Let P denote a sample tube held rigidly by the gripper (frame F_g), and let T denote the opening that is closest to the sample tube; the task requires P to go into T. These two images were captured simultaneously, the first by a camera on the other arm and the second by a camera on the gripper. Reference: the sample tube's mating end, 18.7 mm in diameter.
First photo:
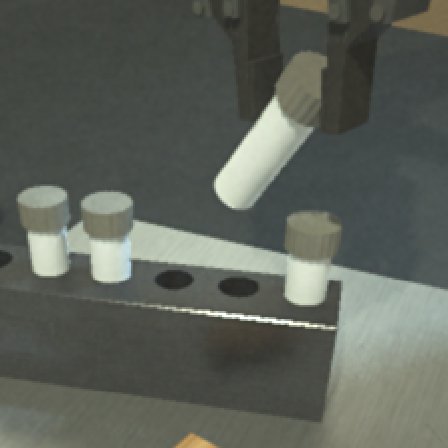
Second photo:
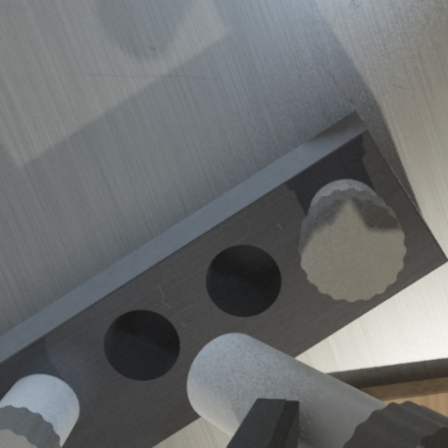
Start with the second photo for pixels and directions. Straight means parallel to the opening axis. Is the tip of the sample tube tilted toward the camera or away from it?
away

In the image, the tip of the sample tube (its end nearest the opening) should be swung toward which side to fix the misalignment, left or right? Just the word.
right

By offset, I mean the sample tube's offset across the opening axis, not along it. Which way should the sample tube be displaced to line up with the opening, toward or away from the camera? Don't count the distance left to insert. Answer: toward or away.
toward

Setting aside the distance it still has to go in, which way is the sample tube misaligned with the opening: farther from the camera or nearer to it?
Farther
